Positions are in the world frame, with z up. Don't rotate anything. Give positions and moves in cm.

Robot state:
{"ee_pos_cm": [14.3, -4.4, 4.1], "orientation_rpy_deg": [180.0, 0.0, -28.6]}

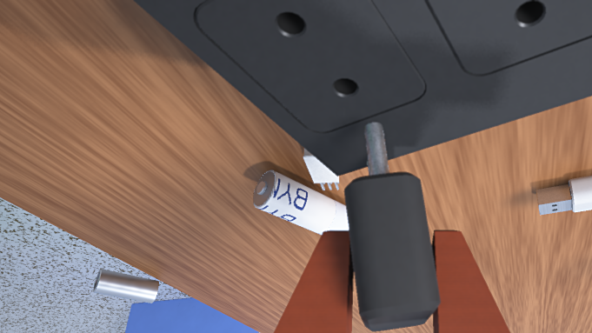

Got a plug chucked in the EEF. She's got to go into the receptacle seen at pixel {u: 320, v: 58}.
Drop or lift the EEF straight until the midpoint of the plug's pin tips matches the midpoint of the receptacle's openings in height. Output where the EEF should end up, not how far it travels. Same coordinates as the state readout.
[14.3, -4.4, 3.9]
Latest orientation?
[180.0, 0.0, -28.6]
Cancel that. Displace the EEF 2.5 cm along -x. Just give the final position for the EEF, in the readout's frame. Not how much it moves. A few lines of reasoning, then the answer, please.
Now at [14.3, -4.4, 4.1]
Move by [-2.5, 0.0, 0.0]
x: 14.3 - 2.5 = 11.8
y: -4.4 + 0.0 = -4.4
z: 4.1 + 0.0 = 4.1
So: [11.8, -4.4, 4.1]
